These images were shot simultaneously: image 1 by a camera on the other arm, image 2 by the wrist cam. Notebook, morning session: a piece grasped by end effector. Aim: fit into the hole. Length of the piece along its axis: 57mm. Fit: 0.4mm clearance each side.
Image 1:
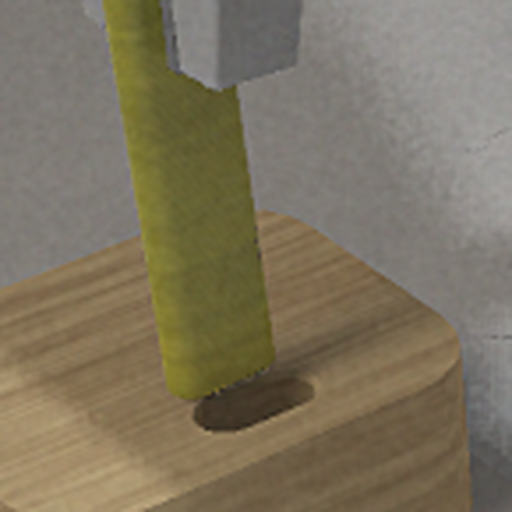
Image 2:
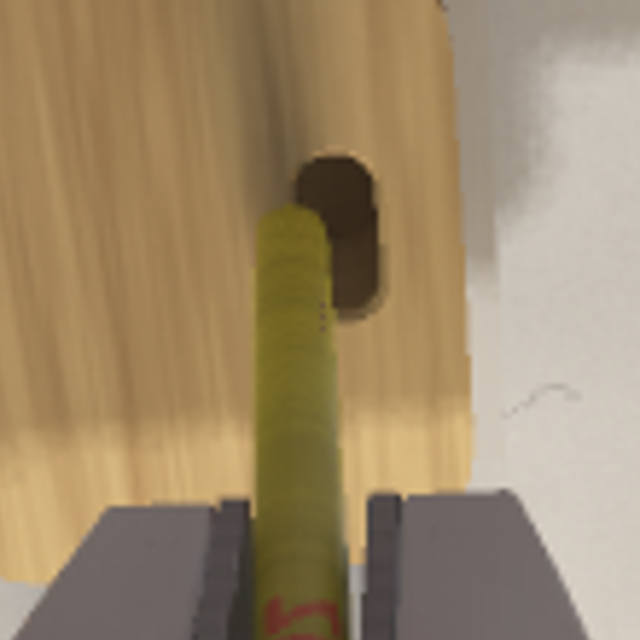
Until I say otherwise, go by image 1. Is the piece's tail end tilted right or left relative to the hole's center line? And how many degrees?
Left, 1°

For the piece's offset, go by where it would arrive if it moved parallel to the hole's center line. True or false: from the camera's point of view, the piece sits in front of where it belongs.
False

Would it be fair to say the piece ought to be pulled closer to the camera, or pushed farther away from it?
pulled

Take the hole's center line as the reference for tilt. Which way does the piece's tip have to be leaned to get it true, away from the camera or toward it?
Toward

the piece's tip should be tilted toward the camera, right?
yes
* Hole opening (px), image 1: (257, 400)
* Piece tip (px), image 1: (222, 377)
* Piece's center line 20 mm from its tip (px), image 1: (193, 189)
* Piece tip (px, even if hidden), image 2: (294, 274)
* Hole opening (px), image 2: (338, 238)
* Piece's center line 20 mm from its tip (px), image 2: (299, 441)
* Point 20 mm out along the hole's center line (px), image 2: (344, 389)
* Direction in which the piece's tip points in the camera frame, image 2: [-0.01, -0.49, 0.87]
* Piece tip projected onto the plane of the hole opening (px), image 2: (294, 262)
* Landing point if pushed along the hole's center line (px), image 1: (224, 393)

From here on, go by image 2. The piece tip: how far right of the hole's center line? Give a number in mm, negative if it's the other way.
-3

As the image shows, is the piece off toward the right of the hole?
No
